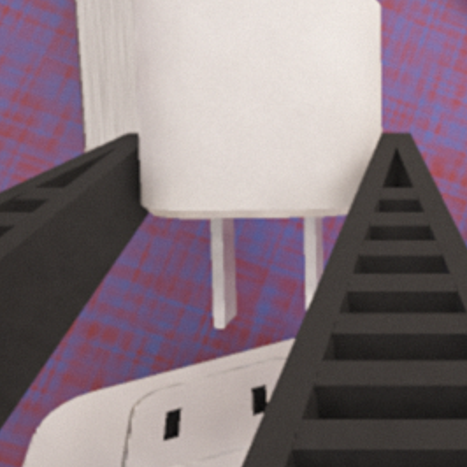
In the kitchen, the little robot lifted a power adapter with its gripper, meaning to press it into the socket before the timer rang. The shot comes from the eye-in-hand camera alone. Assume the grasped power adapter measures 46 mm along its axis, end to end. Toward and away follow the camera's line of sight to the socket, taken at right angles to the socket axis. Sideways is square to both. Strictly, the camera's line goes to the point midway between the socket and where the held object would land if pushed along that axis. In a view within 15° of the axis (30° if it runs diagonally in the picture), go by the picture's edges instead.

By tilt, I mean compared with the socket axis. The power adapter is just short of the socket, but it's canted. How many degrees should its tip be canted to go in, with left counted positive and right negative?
-13.0°

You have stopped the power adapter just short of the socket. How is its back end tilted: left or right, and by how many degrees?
Right, 13.0°

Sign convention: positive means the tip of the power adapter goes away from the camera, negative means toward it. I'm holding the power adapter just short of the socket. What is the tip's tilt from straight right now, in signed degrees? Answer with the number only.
-13.8

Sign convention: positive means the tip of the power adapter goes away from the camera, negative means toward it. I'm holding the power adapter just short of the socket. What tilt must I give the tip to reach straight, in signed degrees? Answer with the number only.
13.8

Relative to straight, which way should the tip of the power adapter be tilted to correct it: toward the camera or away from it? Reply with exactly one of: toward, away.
away

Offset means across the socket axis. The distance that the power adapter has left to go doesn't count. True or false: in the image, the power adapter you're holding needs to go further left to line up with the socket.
True

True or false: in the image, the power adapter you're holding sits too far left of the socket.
False

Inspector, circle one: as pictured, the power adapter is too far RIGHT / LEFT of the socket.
Right
